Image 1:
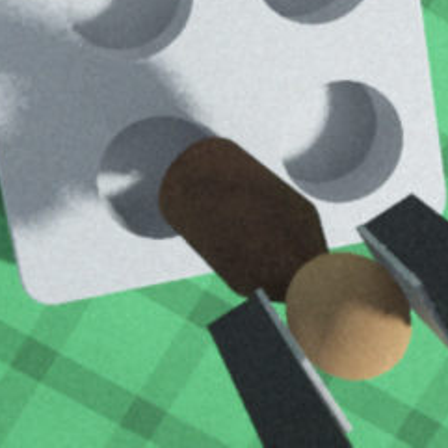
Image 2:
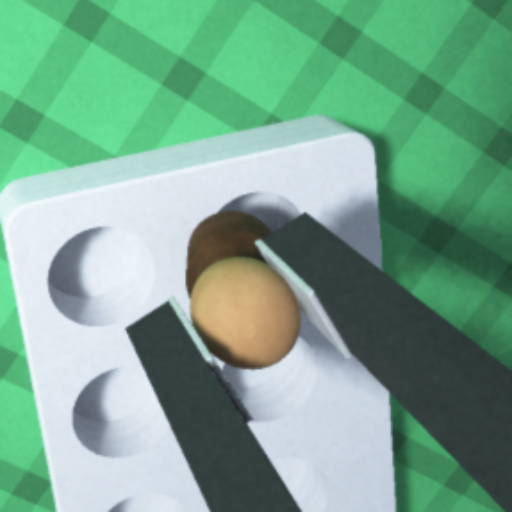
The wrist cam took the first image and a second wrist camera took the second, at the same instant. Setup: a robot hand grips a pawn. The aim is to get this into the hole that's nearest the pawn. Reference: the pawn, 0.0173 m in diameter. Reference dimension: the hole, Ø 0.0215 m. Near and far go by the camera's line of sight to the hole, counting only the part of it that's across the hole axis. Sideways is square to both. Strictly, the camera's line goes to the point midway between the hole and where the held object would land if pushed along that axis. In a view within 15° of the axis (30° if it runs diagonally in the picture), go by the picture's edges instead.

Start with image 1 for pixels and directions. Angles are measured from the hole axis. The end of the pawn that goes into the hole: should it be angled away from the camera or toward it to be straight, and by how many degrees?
Away from the camera, 24°

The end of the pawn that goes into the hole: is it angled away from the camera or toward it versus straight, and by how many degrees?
Toward the camera, 24°

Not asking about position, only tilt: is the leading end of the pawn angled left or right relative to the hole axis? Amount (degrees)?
12 degrees left
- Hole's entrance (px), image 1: x=161, y=178
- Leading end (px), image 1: x=201, y=182
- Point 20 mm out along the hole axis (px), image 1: x=184, y=224
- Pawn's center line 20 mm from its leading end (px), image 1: x=281, y=254
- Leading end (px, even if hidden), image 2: x=233, y=255
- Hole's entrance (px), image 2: x=254, y=242
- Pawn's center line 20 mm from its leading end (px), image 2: x=239, y=286
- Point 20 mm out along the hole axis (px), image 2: x=309, y=298
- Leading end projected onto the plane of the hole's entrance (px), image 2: x=225, y=246
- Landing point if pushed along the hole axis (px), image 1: x=196, y=174
